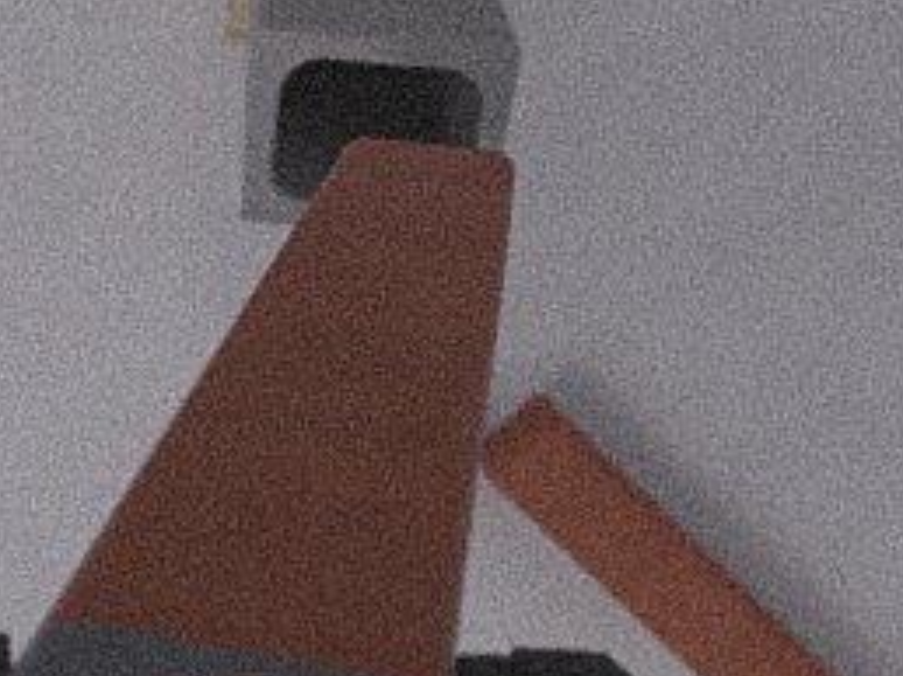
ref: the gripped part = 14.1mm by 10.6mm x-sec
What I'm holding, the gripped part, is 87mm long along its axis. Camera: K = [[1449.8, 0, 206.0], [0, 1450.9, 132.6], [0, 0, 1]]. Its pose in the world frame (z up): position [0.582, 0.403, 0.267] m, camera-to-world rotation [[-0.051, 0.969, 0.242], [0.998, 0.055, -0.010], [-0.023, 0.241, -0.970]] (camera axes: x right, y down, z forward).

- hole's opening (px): (376, 139)
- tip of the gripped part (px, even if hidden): (425, 203)
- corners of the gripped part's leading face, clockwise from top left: (356, 145), (504, 160), (494, 261), (349, 244)
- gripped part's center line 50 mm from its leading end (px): (333, 464)
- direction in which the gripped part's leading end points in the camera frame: [0.24, -0.22, 0.95]
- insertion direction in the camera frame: [0.04, -0.45, 0.89]
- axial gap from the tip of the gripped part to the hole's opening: 10.9 mm
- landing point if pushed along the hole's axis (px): (414, 143)
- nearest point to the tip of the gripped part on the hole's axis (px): (384, 199)
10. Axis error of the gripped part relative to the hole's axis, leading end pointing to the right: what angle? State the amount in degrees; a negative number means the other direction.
8
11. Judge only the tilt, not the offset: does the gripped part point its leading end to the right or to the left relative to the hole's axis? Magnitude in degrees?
right, 8 degrees
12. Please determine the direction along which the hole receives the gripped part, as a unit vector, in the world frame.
[-0.22, 0.01, -0.98]
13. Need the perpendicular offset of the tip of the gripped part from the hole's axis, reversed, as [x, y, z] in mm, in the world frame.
[-0.2, -3.4, 0.0]
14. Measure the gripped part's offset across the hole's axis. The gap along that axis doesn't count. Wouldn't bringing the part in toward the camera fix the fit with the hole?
Yes
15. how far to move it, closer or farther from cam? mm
closer, 1.0 mm
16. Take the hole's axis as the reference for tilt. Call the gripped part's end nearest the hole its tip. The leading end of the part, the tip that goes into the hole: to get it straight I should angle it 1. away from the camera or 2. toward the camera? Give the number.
2
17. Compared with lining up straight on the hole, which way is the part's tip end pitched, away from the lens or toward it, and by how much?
Away from the lens, 16°
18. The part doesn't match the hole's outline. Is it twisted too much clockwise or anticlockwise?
anticlockwise
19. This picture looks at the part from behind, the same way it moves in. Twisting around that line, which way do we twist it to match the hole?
Clockwise.
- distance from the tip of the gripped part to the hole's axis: 3.4 mm
